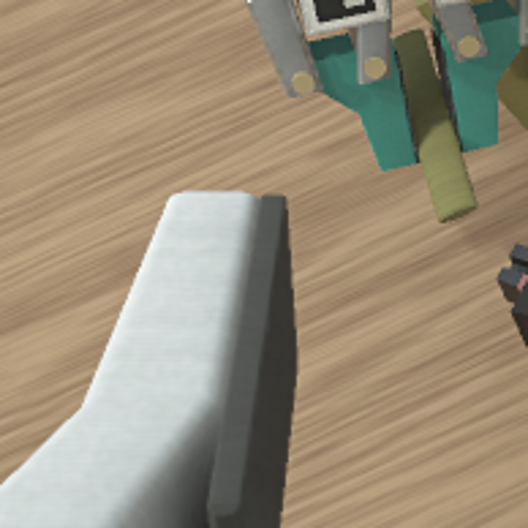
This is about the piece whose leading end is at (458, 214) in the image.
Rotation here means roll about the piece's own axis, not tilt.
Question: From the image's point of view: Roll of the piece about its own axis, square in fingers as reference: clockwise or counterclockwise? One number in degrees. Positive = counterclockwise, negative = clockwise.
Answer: 17
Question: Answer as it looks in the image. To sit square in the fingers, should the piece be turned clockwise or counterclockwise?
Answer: Clockwise
